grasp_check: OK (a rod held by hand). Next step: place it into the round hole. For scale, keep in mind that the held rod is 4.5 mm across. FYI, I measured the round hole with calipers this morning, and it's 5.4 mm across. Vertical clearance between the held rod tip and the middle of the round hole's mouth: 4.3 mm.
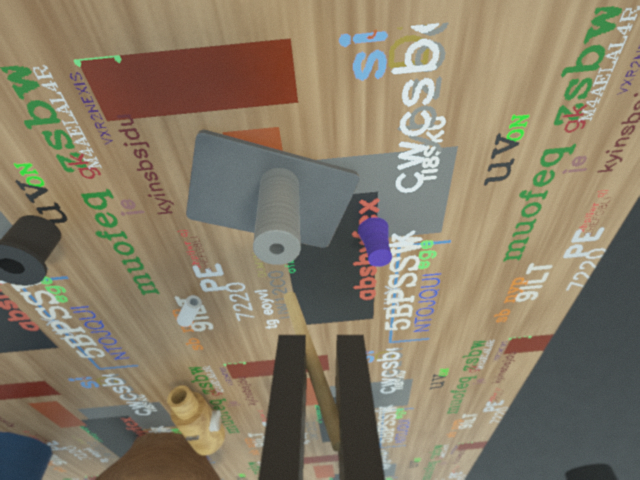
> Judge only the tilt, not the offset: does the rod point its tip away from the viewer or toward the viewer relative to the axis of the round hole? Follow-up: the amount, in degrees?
13° away
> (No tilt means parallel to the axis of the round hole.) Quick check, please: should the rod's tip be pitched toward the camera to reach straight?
Yes
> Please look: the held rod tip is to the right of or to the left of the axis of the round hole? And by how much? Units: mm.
5.1 mm right
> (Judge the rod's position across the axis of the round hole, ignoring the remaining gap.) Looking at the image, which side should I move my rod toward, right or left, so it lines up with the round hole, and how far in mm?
Left, 5.1 mm
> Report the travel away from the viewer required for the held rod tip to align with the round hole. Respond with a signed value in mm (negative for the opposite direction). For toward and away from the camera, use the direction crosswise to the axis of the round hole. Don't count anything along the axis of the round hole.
-20.9
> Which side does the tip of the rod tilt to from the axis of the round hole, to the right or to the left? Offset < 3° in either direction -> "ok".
Left
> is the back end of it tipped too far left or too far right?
right
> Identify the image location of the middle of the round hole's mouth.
[276, 248]
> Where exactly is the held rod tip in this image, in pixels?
[289, 296]
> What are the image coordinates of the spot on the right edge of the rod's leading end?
[295, 295]
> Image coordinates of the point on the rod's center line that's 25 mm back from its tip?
[305, 342]
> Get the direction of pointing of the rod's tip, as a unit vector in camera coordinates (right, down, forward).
[-0.28, -0.48, 0.84]
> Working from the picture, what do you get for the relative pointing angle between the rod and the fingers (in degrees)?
16
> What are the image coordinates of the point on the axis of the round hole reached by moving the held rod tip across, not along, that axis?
[276, 257]
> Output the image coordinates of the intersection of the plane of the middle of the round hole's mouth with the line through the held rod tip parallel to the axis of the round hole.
[289, 287]
